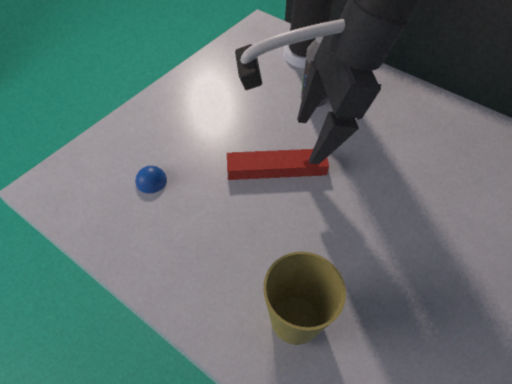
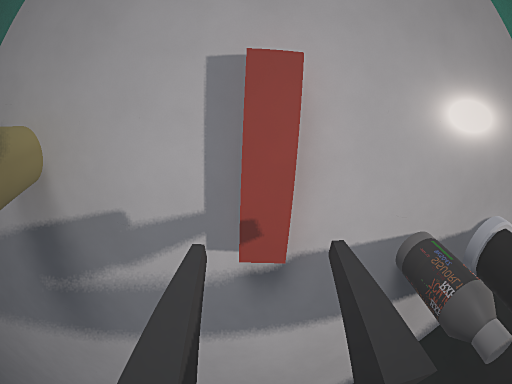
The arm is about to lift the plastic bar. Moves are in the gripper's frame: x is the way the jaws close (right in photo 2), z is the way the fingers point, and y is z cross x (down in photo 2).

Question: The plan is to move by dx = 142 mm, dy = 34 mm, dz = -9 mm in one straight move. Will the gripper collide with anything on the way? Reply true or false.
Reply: true
